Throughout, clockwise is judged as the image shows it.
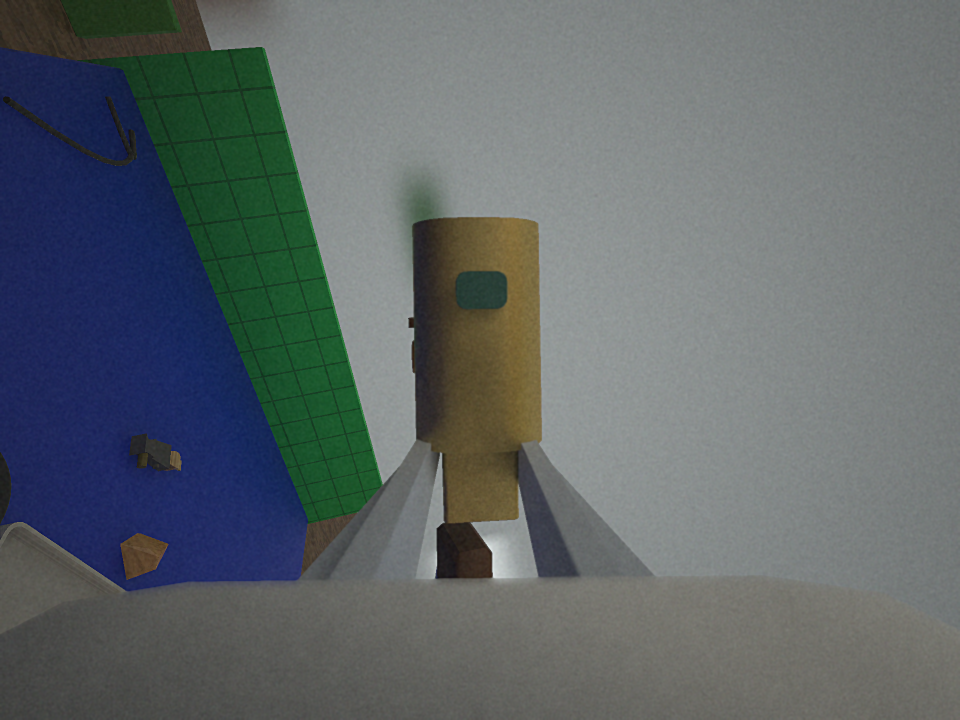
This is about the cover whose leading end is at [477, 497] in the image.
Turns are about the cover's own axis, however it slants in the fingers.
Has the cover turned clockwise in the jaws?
no
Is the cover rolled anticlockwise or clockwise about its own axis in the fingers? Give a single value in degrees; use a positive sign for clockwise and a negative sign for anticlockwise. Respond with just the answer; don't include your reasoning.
-4.4
